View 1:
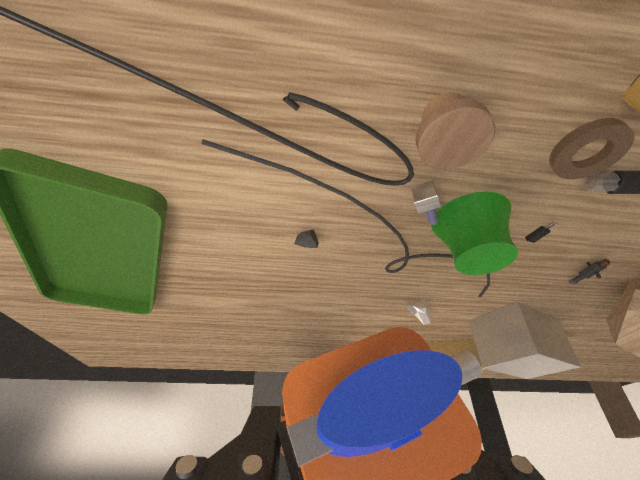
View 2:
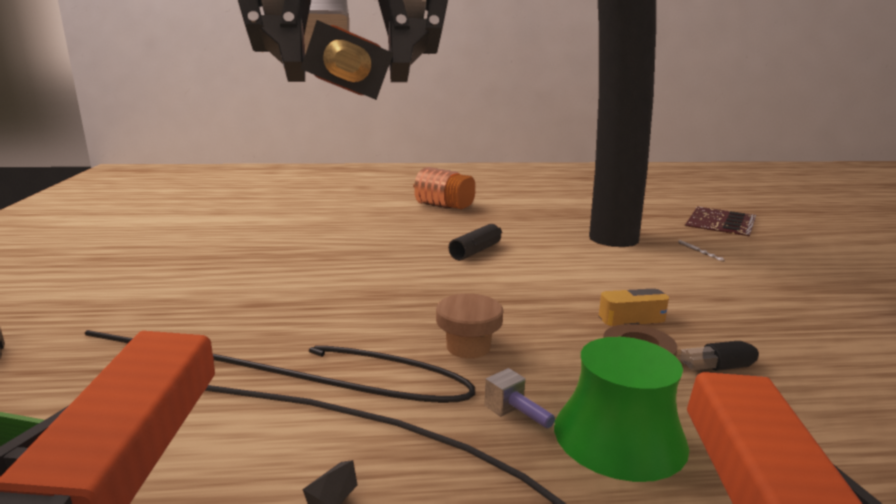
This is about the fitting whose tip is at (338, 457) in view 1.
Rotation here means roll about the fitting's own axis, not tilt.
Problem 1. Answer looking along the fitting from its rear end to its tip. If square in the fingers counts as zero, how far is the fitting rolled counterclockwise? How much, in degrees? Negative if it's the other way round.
22
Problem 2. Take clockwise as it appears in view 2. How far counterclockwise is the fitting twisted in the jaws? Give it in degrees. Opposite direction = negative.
-22
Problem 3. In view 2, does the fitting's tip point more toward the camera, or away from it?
toward
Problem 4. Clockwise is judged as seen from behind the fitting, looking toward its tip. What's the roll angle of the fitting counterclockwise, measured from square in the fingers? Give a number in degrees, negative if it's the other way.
22
